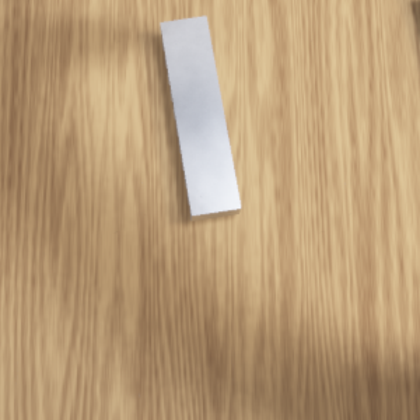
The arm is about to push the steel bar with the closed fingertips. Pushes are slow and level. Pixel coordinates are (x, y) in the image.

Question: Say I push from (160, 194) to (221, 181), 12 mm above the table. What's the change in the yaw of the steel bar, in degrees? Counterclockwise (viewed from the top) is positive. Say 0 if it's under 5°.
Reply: 20
